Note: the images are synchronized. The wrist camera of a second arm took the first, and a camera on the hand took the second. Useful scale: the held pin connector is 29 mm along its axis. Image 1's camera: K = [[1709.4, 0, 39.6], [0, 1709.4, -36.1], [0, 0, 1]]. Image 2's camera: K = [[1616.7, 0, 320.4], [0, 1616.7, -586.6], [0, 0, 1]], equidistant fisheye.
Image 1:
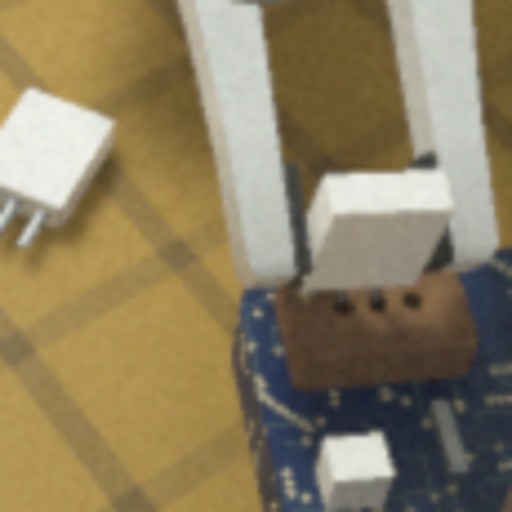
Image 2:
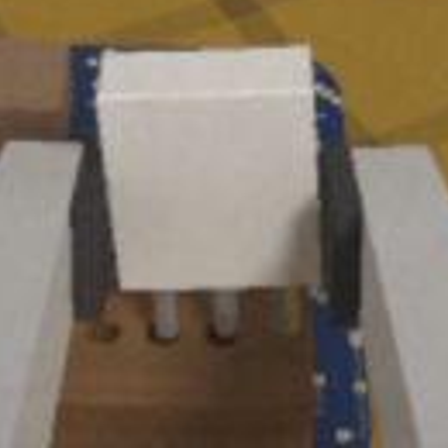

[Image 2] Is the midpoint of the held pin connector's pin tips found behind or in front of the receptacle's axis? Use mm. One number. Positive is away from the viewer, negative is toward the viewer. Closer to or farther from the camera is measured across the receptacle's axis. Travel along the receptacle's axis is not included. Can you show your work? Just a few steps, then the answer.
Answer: Image 2: lower end at [227, 328], receptacle at [161, 331]
Image 1: lower end at [340, 295], receptacle at [378, 303]
Let g be the gap along the axis, d the offset away from image 2's camera, and s the offset to the right in image 2
s ≈ 5.6 mm
In image 2 it looks 0.2 mm out along the axis: 0.62 g + 0.78 d - 0.02 s = 0.2
In image 1 it looks -0.5 mm out along the axis: 0.58 g - 0.72 d - 0.38 s = -0.5
Solving: g = 1.7 mm, d = -0.9 mm
Final answer: -0.9

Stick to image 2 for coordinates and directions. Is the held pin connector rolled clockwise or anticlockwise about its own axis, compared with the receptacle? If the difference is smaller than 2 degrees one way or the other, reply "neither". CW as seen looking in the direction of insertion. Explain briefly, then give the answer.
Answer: Across its lower end, its midline runs from [157, 329] to [297, 325]
Matched to the receptacle, that would run from [157, 329] to [297, 325]
So it's rolled about 0°
Final answer: neither

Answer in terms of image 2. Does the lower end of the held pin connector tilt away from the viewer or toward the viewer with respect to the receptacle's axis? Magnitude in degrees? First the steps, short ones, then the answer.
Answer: Lower end at [227, 328]
20 mm back along its center line: [211, 155]
If it were straight, that would be at [228, 173]
The difference has a component of 19.8 px away from the viewer
At about 8.85 px/mm, that's 19.8 / 8.85 = 2.2 mm
Its rear end leans asin(2.2 / 20) = 6° that way, so its lower end points toward the viewer
Final answer: 6 degrees toward

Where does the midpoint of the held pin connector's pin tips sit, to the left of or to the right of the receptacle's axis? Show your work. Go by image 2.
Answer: Lower end at [227, 328], receptacle at [161, 331]
Gap along the axis ≈ 1.7 mm
Pushed straight in, it lands at [227, 339]
Its miss has a component of 65.1 px to the right
Scale that way ≈ 11.63 px/mm
Offset = 65.1 / 11.63 = 5.6 mm
Final answer: right

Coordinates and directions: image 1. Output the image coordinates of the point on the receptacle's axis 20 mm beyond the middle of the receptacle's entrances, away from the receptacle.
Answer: [400, 220]

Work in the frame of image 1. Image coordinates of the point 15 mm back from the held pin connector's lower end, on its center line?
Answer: [365, 243]

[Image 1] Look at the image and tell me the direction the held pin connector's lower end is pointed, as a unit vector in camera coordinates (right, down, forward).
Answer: [-0.09, 0.62, 0.78]

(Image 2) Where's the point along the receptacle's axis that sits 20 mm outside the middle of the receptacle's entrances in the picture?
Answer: [157, 179]

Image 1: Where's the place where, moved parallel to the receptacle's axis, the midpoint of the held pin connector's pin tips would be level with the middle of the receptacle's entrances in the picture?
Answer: [338, 301]
